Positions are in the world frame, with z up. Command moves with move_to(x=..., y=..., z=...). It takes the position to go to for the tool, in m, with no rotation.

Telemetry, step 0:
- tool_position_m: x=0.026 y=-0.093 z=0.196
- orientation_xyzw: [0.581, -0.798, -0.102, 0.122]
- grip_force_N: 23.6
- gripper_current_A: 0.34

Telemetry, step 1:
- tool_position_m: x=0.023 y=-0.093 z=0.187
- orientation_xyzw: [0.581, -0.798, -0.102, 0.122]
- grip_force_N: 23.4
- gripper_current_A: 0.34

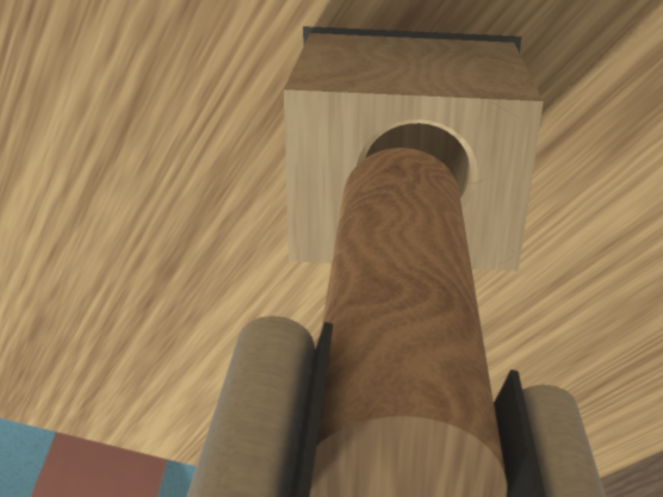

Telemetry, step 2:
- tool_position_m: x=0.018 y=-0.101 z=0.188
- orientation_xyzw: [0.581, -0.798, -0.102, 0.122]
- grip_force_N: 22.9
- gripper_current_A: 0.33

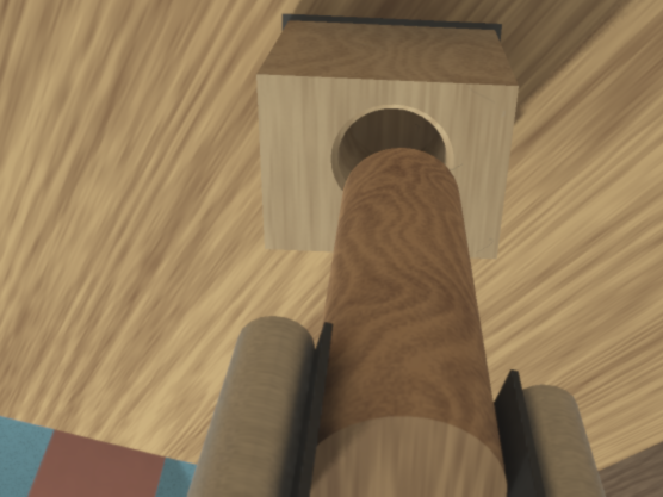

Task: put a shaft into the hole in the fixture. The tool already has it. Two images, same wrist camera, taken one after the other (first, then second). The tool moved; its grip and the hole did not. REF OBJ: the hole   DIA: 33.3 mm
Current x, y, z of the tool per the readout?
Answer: x=0.018 y=-0.101 z=0.188

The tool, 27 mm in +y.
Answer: move_to(x=0.018, y=-0.074, z=0.188)
